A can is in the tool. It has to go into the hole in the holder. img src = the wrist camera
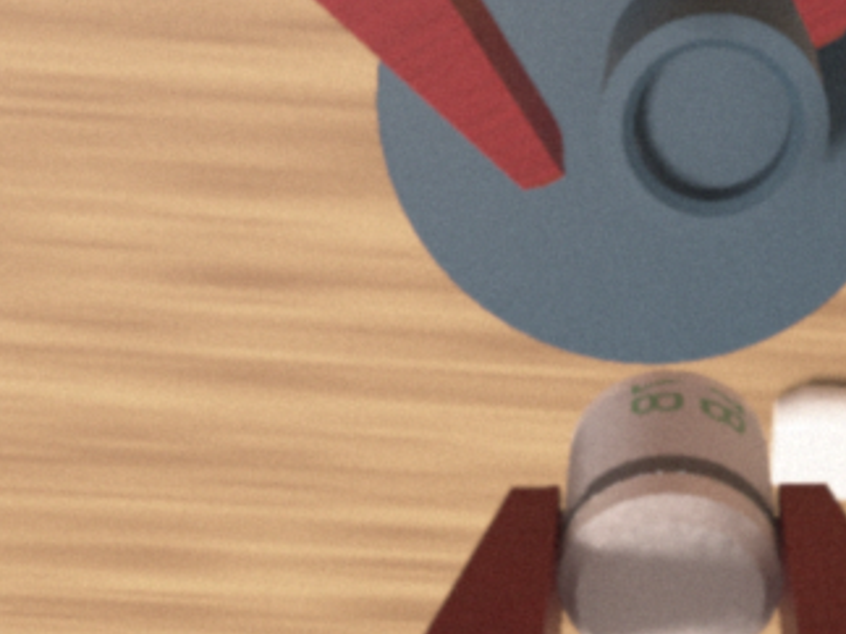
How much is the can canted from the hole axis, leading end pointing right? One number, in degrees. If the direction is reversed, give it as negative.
-1
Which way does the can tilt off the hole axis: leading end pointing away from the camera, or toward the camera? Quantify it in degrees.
0 degrees
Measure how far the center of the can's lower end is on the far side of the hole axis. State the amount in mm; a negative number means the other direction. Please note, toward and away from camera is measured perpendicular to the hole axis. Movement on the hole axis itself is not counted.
4.9
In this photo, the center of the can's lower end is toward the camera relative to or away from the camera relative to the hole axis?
away
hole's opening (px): [713, 131]
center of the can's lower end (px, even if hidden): [668, 447]
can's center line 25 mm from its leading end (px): [670, 575]
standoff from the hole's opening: 88.1 mm
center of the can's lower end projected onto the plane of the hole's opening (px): [671, 160]
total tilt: 1 degree
